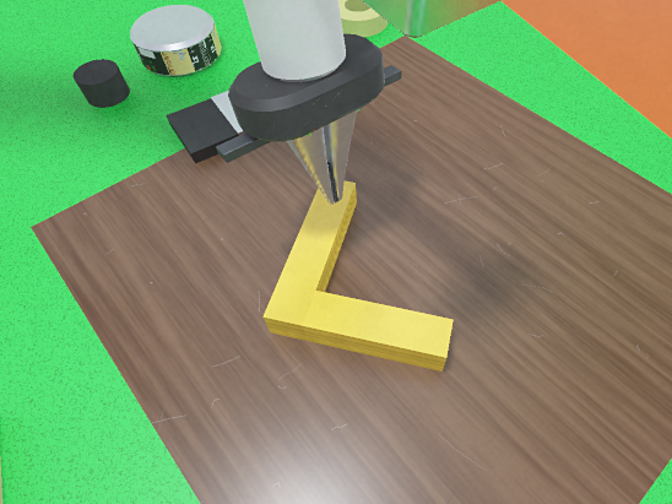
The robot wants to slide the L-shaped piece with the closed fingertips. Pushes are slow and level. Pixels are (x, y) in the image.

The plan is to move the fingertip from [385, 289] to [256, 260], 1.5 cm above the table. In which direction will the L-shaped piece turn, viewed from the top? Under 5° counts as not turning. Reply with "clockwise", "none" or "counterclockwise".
none
